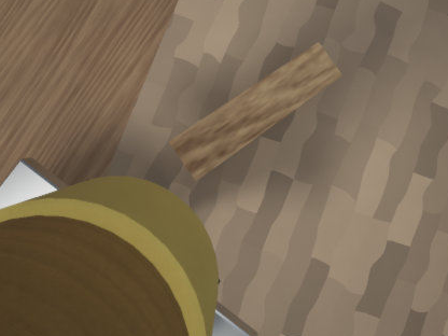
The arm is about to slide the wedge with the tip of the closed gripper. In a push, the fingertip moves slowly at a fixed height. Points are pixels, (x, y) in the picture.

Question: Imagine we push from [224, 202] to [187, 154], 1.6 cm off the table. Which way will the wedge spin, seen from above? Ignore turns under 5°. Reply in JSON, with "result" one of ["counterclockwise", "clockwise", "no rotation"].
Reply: {"result": "clockwise"}
